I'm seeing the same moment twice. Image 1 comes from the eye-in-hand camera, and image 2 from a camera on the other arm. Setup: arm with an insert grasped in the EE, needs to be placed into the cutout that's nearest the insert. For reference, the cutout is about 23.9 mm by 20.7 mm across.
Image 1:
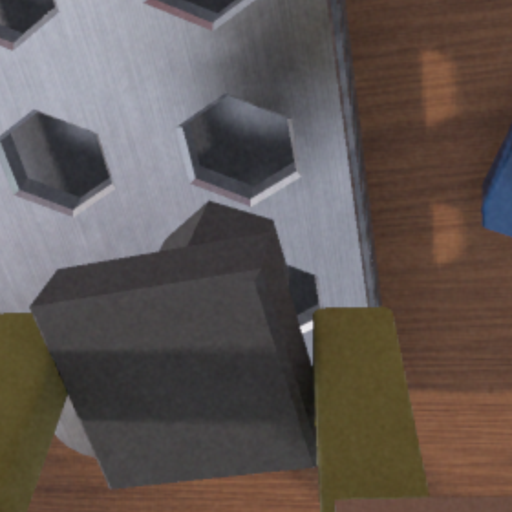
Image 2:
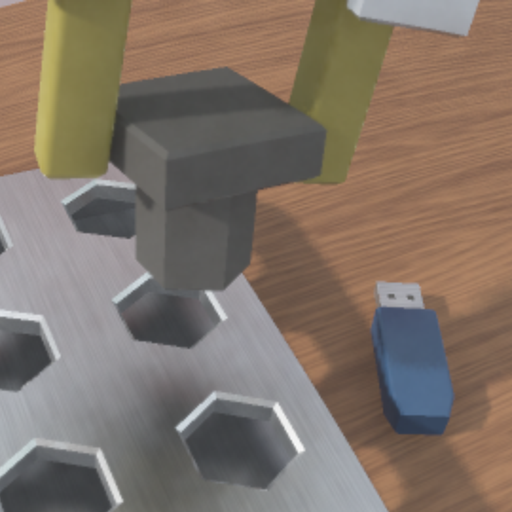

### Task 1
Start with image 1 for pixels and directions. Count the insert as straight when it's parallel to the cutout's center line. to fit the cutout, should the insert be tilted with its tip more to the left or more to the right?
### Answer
left

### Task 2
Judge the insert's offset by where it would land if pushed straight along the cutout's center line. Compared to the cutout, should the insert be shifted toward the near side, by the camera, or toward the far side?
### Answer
Toward the near side, 7.8 mm.

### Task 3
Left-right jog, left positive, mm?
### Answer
3.6 mm

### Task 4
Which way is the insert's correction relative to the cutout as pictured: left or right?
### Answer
Left

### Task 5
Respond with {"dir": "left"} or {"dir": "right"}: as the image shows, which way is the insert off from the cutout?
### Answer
{"dir": "right"}

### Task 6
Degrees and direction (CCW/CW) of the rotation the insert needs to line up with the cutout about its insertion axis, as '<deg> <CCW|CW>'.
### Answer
7 CW

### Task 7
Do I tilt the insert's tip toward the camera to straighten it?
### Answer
Yes.

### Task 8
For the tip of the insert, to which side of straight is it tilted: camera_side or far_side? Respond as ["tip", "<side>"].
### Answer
["tip", "far_side"]
